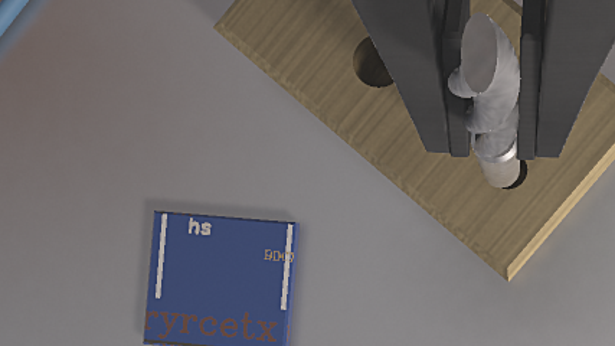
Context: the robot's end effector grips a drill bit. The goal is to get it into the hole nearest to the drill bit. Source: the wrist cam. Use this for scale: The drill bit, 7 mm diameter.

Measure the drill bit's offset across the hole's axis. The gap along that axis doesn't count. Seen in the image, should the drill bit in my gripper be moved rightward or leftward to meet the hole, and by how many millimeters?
Rightward, 1 mm
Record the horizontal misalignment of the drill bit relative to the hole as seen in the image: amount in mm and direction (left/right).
1 mm left
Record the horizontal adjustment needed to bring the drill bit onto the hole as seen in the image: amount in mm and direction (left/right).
1 mm right
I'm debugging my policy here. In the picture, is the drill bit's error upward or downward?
Downward
